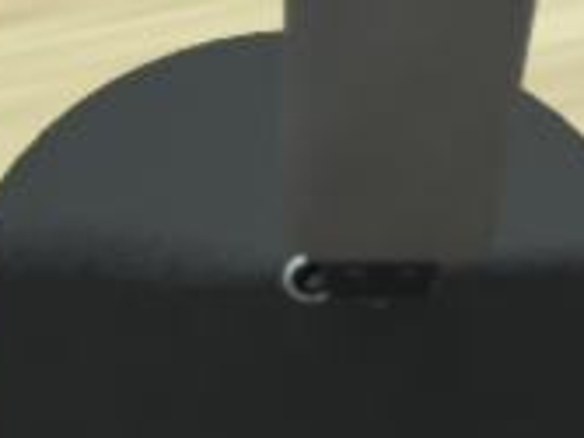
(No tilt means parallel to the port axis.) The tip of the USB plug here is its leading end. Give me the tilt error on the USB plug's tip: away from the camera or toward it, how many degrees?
Toward the camera, 6°

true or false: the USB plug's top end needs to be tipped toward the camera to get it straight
true

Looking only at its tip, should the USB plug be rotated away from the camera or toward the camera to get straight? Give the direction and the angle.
Away from the camera, 6°

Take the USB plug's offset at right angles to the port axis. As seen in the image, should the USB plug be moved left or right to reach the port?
Left

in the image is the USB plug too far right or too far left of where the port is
too far right

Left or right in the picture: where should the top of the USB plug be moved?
Left

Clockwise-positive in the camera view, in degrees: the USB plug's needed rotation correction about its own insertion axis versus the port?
-37°

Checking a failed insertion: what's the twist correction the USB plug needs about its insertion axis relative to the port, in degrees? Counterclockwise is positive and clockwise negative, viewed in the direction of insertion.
37°

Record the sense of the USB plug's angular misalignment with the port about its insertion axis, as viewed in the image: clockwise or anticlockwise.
clockwise

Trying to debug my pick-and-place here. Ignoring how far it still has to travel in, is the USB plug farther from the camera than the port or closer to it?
Closer

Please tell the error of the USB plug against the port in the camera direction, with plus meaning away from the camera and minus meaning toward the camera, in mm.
-3.7 mm

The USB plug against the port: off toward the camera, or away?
toward the camera
